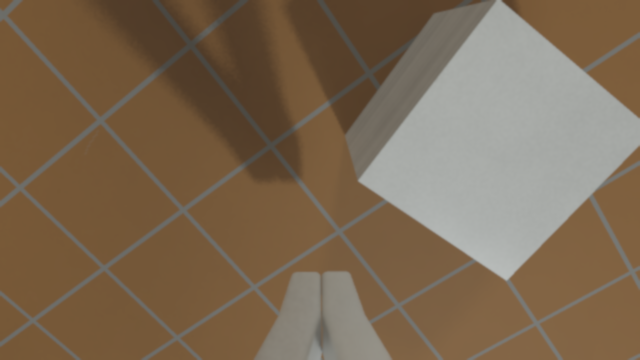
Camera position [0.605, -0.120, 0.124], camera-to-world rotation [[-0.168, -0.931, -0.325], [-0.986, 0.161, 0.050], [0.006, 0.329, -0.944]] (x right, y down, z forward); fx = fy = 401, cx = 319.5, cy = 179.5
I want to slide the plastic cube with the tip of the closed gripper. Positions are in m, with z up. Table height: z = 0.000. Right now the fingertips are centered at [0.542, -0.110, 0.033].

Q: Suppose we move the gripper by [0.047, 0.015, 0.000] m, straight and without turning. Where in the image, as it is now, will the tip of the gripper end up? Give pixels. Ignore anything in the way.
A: [222, 131]

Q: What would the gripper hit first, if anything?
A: Nothing
